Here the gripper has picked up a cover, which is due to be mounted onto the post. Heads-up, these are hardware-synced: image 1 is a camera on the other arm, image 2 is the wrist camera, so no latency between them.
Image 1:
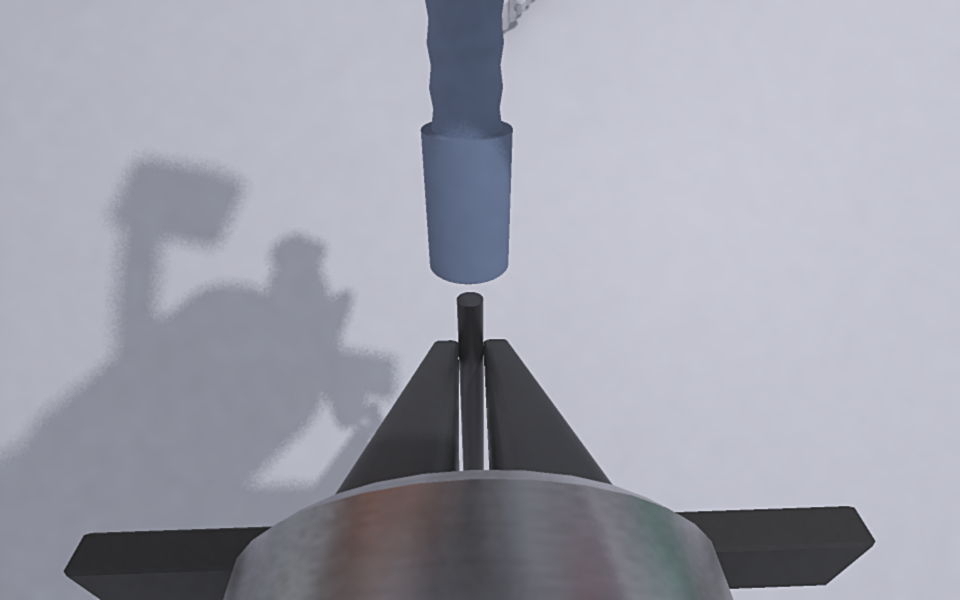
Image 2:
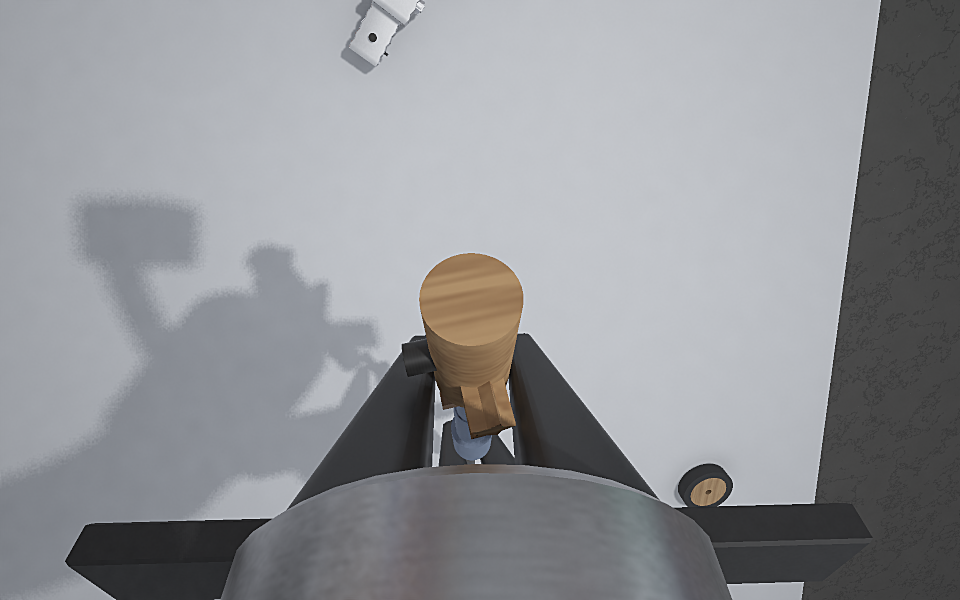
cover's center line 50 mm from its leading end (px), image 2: (471, 402)
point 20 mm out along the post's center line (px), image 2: (461, 398)
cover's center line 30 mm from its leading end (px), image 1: (465, 65)
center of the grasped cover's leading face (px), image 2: (472, 441)
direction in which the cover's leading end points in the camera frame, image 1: [0.00, 0.83, 0.55]
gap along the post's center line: 16.5 mm
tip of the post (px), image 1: (470, 299)
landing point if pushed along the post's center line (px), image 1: (470, 343)
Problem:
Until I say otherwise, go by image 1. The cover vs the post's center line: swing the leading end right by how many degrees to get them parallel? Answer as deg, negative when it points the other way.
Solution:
0
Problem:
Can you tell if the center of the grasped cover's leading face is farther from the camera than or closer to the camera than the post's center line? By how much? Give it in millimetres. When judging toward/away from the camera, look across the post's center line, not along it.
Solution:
closer, 14.7 mm
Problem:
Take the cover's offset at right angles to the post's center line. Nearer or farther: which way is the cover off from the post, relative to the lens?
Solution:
Nearer
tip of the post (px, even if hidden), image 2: (462, 412)
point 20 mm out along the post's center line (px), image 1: (468, 209)
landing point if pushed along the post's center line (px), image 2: (472, 450)
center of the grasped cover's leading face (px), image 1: (469, 264)
